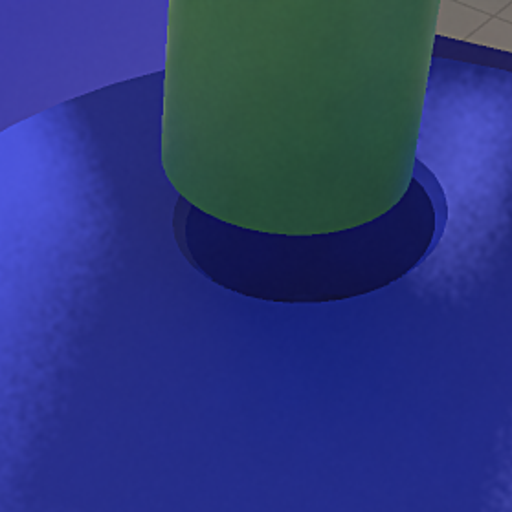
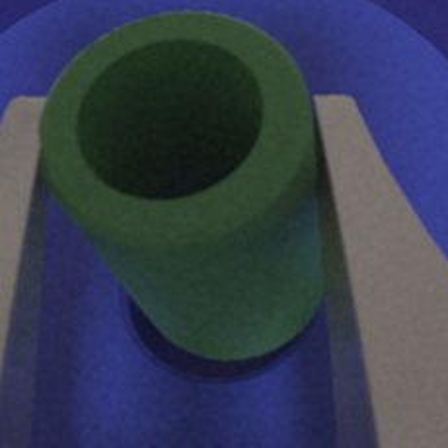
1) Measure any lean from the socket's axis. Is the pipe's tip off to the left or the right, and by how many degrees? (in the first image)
The left, 7°
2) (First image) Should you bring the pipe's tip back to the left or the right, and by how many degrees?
The right, 7°
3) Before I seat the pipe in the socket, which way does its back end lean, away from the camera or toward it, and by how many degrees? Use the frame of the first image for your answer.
Away from the camera, by 2 degrees.
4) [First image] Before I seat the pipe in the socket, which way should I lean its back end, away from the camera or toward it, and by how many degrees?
Toward the camera, by 2 degrees.
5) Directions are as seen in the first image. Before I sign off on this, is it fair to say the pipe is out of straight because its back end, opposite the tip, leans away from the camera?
Yes
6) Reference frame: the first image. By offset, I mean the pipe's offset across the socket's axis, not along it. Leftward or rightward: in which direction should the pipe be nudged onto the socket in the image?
Rightward
